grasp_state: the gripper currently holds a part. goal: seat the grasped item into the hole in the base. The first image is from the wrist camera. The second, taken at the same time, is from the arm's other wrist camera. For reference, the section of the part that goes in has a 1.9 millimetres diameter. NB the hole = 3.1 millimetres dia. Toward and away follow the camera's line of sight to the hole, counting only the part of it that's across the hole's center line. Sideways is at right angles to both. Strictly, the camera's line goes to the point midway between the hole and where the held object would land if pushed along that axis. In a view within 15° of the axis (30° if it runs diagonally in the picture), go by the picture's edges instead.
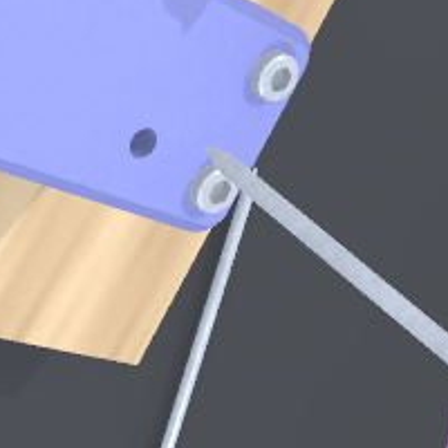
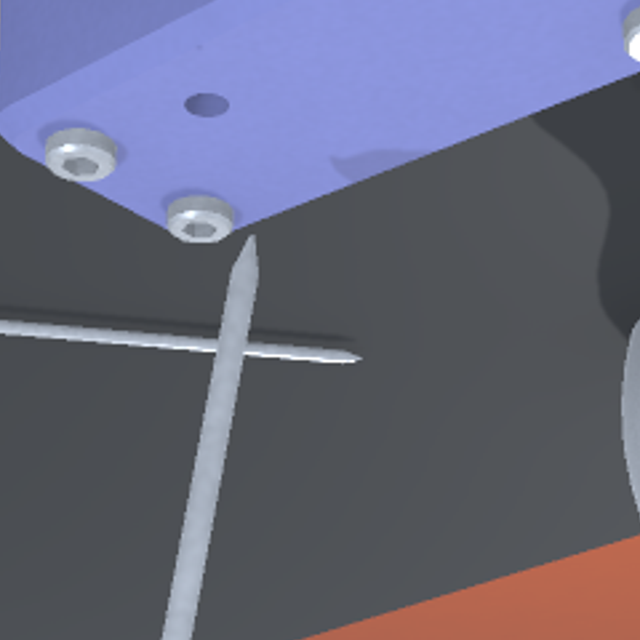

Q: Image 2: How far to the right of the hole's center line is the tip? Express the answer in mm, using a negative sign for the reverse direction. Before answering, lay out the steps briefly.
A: Tip at (252, 235), hole at (206, 105)
Gap along the axis ≈ 8.9 mm
Pushed straight in, it lands at (254, 116)
Its miss has a component of 47.7 px to the right
Scale that way ≈ 14.36 px/mm
Offset = 47.7 / 14.36 = 3.3 mm
Answer: 3.3
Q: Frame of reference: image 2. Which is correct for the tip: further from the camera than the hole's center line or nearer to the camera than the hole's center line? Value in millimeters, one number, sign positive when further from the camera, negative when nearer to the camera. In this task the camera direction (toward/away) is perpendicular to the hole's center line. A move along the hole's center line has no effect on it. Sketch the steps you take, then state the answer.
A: Image 2: tip at (252, 235), hole at (206, 105)
Image 1: tip at (205, 146), hole at (143, 143)
Let g be the gap along the axis, d the offset away from image 2's camera, and s the offset to the right in image 2
s ≈ 3.3 mm
In image 2 it looks 8.4 mm out along the axis: 0.86 g + 0.5 d - 0.01 s = 8.4
In image 1 it looks -2.9 mm across the axis (down is positive): -0.85 d - 0.52 s = -2.9
Solving: g = 9.0 mm, d = 1.4 mm
Answer: 1.4
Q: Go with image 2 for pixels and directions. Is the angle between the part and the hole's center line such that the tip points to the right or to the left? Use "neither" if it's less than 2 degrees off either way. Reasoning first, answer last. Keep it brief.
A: Tip at (252, 235)
20 mm back along its center line: (201, 508)
If it were straight, that would be at (247, 513)
The difference has a component of 46.6 px to the left
At about 14.97 px/mm, that's 46.6 / 14.97 = 3.1 mm
Its rear end leans asin(3.1 / 20) = 9° that way, so its tip points to the right
Answer: Right
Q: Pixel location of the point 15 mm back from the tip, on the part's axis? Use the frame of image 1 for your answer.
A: (313, 237)
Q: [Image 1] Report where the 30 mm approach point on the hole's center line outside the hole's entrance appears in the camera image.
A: (352, 286)
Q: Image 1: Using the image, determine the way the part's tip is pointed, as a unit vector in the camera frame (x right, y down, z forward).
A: [-0.71, -0.52, 0.48]
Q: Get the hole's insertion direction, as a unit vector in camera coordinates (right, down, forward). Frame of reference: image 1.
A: [-0.71, -0.40, 0.58]
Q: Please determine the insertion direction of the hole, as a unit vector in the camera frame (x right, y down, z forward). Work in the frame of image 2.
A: [0.02, -0.98, 0.19]
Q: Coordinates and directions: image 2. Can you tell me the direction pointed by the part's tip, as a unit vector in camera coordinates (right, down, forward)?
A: [0.18, -0.97, 0.19]
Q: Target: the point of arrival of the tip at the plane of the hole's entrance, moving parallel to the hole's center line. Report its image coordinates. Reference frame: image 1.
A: (147, 108)
